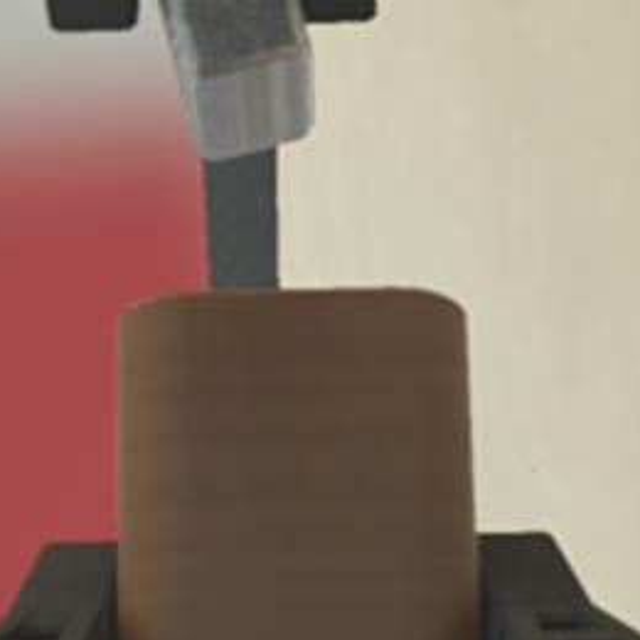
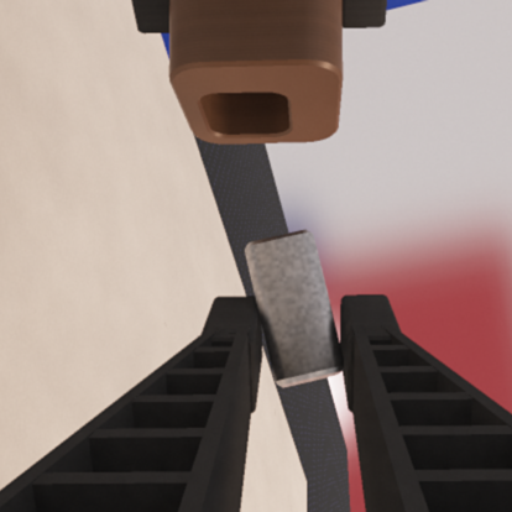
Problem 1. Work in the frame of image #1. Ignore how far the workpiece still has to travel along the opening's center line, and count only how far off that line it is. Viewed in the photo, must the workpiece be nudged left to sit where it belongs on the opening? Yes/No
No
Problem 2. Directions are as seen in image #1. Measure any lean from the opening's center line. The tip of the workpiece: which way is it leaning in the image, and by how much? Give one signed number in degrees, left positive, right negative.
-12.6°
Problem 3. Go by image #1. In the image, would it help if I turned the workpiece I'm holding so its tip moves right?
No
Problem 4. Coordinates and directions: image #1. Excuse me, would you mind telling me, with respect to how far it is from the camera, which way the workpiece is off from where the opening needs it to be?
Too near the camera
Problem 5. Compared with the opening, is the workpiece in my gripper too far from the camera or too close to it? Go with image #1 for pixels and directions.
It's too close to the camera.
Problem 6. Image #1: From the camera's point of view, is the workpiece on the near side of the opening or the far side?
The near side.
